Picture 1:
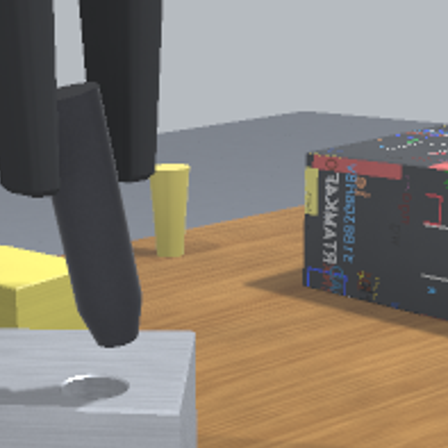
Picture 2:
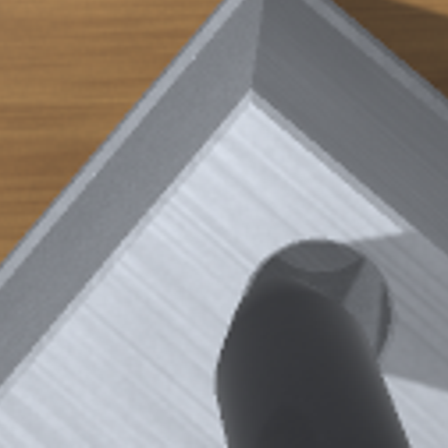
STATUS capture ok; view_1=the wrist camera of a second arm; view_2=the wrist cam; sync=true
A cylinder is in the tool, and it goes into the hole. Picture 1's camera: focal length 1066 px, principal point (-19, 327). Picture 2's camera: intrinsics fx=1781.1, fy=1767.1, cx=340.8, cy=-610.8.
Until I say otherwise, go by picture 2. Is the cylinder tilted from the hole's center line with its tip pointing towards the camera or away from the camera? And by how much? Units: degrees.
towards, 0.6°
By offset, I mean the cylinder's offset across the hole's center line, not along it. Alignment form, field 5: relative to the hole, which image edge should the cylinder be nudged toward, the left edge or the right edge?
Right edge
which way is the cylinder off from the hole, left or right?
left
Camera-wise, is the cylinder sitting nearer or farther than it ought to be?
nearer
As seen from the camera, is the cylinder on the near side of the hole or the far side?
near
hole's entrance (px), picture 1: (94, 386)
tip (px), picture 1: (117, 338)
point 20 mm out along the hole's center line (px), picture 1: (90, 303)
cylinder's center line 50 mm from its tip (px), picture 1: (69, 120)
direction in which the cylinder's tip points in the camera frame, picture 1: [0.24, 0.90, 0.36]
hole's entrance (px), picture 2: (317, 317)
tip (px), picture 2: (279, 325)
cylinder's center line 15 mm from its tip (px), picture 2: (305, 410)
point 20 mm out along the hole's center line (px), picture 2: (314, 422)
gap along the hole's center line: 12.4 mm
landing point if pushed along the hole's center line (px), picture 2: (284, 267)
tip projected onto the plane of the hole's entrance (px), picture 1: (119, 390)
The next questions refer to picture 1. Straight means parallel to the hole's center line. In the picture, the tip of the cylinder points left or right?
right
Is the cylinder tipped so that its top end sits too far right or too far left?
left
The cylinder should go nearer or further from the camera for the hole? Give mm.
Further, 2.6 mm.
